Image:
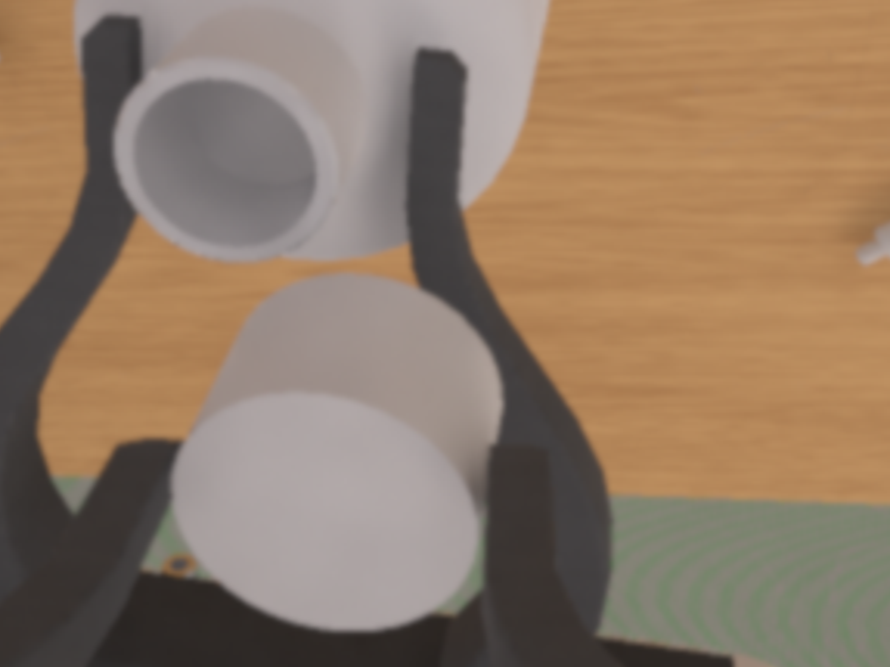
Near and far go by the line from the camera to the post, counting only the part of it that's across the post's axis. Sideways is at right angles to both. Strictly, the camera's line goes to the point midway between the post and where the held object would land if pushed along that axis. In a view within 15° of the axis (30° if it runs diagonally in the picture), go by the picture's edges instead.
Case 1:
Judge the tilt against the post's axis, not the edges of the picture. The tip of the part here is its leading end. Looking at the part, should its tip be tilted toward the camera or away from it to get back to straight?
away
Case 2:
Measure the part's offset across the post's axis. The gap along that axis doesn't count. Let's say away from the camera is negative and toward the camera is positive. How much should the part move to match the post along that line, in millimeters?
+13 mm
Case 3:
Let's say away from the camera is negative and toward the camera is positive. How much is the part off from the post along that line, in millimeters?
-13 mm
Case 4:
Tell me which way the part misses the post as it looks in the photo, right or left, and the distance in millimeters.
Right, 22 millimeters
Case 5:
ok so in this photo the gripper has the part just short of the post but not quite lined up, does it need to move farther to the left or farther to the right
farther to the left
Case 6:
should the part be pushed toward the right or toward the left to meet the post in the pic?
toward the left
